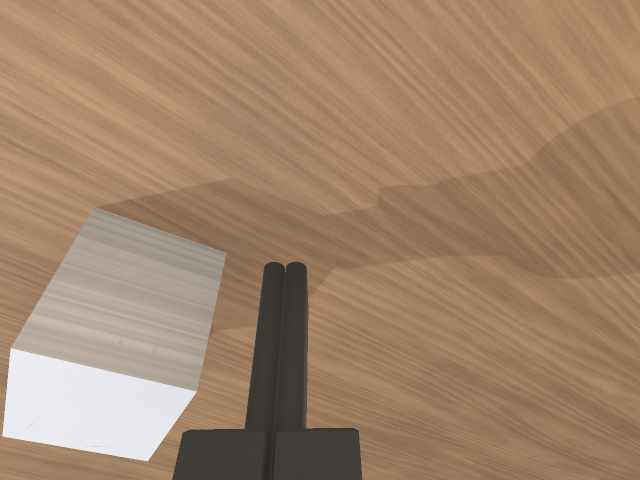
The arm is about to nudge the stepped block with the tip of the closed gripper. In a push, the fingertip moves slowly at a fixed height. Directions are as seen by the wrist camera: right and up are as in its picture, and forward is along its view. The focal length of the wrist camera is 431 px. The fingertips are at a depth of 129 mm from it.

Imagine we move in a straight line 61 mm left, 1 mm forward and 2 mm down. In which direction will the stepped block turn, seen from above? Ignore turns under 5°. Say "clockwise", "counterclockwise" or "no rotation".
counterclockwise

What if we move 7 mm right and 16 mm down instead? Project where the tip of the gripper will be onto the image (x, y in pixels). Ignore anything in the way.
[309, 339]

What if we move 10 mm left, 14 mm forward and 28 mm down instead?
[260, 363]

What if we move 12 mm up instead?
[287, 245]
